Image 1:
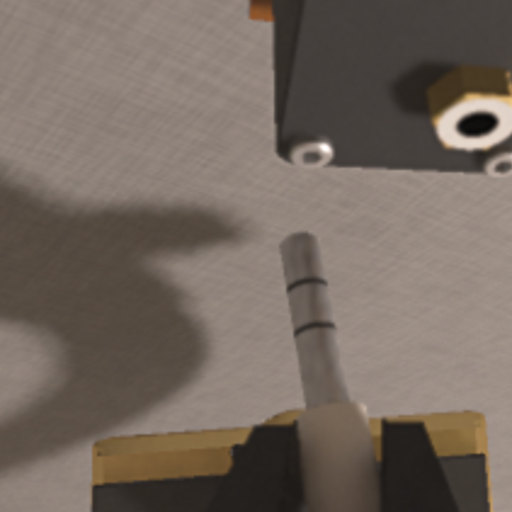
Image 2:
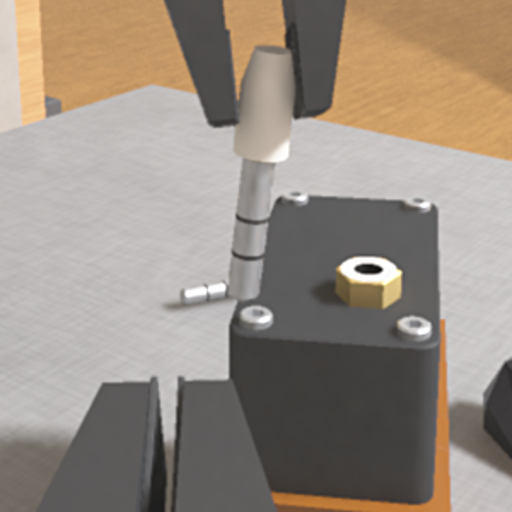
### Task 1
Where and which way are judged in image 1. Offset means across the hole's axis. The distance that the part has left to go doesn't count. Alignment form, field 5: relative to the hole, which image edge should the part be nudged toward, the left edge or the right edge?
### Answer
Right edge
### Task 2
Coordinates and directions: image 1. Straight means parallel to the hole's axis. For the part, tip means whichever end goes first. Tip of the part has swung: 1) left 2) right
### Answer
1
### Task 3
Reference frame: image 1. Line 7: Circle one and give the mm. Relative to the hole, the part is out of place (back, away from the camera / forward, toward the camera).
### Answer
Back, away from the camera, 19 mm
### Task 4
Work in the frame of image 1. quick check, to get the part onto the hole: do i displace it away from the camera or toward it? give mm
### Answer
toward the camera, 19 mm
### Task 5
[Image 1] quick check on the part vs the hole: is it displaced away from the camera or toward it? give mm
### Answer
away from the camera, 19 mm
